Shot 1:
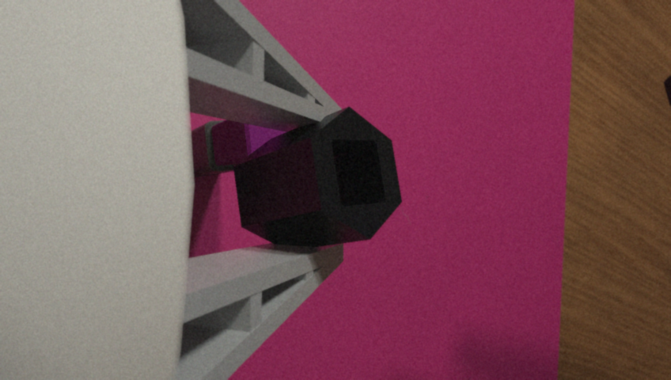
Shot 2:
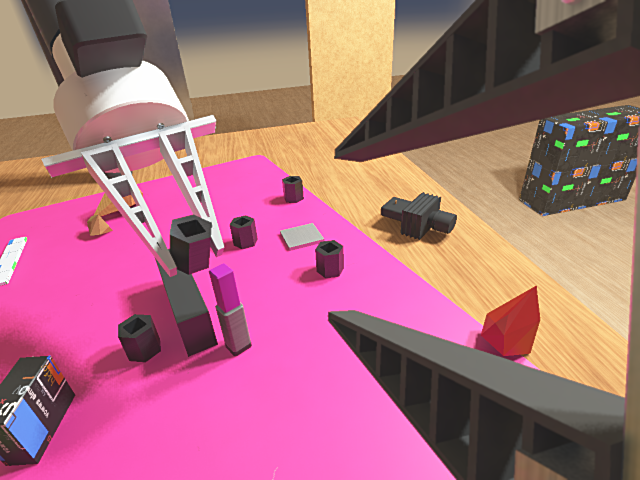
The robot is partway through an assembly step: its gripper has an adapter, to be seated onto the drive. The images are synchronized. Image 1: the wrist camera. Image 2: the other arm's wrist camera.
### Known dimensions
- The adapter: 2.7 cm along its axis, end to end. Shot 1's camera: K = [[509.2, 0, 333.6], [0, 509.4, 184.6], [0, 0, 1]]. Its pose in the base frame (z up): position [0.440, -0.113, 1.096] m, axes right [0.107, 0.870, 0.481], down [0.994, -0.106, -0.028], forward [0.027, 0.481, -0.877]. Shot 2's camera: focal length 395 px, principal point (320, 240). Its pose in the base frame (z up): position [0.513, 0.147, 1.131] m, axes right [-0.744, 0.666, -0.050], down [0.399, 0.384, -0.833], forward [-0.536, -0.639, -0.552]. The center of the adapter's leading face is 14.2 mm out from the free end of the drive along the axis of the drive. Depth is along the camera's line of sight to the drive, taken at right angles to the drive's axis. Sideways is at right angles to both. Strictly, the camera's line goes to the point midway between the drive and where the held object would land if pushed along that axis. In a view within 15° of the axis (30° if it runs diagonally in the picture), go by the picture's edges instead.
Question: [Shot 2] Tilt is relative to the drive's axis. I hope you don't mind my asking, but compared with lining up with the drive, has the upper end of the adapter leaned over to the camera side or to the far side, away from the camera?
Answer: Camera side
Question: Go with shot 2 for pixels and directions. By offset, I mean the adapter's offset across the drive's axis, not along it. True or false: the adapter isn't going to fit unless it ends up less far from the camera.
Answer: False
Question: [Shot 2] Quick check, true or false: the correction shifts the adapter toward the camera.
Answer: False
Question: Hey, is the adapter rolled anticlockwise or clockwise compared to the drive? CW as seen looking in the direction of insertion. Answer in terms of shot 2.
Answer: Clockwise
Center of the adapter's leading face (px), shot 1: (278, 194)
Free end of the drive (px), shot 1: (269, 133)
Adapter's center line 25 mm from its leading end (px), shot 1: (352, 173)
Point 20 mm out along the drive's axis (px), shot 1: (301, 122)
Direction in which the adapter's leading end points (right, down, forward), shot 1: [-0.68, 0.18, 0.71]
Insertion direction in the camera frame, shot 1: [-0.48, 0.03, 0.88]
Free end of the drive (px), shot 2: (220, 269)
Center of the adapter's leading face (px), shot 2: (190, 259)
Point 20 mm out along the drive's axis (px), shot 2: (214, 245)
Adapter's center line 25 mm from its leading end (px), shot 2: (191, 230)
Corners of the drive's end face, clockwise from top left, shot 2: (209, 270), (223, 263), (231, 269), (217, 277)
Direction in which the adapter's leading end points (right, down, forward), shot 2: [-0.22, 0.74, 0.63]
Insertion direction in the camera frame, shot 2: [0.05, 0.83, 0.55]
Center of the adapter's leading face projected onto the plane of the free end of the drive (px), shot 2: (195, 277)
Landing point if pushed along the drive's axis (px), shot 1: (257, 194)
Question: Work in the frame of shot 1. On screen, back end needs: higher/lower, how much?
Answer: Lower, 6°
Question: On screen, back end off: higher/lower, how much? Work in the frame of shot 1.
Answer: Higher, 6°
